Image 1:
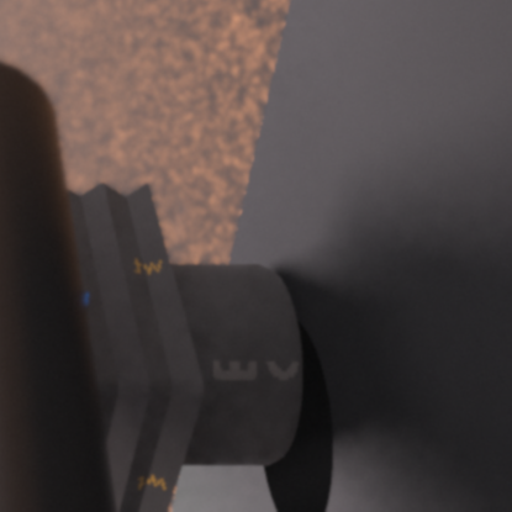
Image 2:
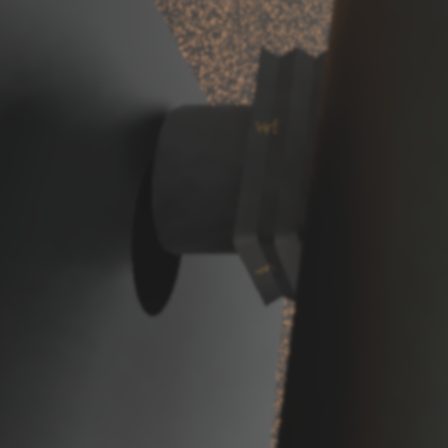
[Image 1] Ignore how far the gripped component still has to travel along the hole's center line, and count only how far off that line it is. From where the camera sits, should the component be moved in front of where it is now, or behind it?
in front
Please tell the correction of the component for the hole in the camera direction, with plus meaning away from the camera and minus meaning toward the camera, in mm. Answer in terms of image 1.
-2.9 mm
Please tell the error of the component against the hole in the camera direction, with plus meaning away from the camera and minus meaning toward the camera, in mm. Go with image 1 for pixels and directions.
+2.9 mm
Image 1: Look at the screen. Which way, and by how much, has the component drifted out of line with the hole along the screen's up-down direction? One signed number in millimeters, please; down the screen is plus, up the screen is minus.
-3.7 mm
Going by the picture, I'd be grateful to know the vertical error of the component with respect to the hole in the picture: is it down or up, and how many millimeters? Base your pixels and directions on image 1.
Up, 3.7 mm
